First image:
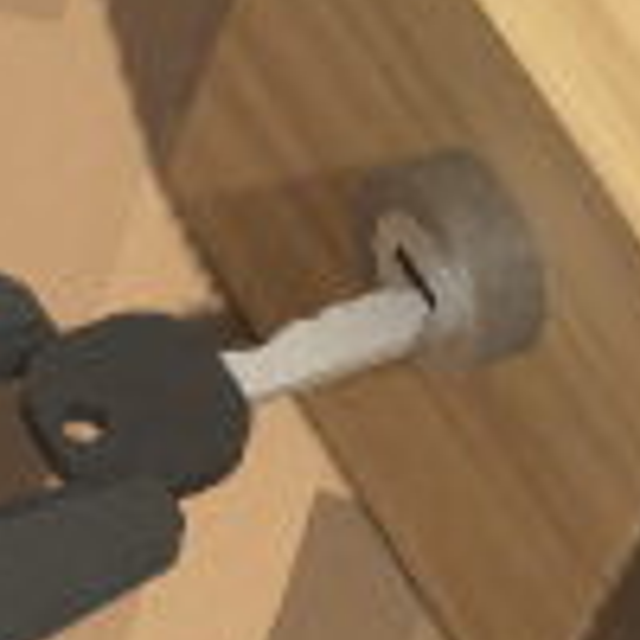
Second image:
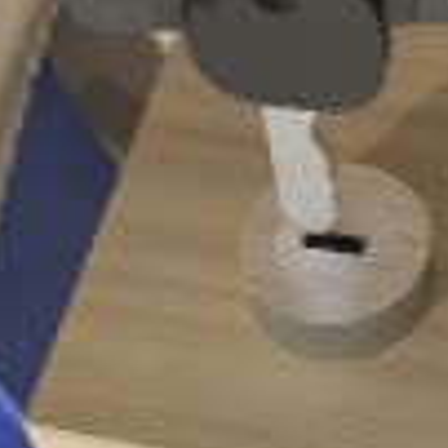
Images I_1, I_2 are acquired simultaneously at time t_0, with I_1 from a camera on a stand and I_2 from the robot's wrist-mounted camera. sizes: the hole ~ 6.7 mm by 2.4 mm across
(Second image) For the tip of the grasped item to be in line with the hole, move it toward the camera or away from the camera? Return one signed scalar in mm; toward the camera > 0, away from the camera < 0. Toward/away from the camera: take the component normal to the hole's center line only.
+2.5

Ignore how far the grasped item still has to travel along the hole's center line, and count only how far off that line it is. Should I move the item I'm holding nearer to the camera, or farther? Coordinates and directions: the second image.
I should move it nearer.

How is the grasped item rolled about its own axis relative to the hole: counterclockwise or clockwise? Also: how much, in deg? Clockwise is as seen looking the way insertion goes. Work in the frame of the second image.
counterclockwise, 4°

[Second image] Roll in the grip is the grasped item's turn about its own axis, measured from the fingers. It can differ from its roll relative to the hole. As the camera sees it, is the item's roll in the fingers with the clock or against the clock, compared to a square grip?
with the clock

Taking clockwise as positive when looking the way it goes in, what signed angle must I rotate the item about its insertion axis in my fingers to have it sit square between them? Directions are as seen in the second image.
-13°
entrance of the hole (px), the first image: (415, 277)
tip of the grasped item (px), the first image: (421, 307)
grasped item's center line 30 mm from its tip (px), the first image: (126, 414)
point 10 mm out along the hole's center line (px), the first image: (318, 314)
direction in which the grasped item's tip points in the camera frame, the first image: [0.93, -0.33, 0.19]
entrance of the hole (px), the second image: (334, 242)
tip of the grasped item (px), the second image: (318, 224)
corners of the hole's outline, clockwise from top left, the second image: (306, 227), (368, 238), (362, 257), (300, 246)
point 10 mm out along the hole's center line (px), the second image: (322, 181)
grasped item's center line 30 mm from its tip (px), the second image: (285, 21)
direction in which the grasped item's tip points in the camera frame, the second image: [0.09, 0.40, 0.91]
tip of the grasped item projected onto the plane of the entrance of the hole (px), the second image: (318, 225)
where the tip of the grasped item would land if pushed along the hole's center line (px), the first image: (422, 306)
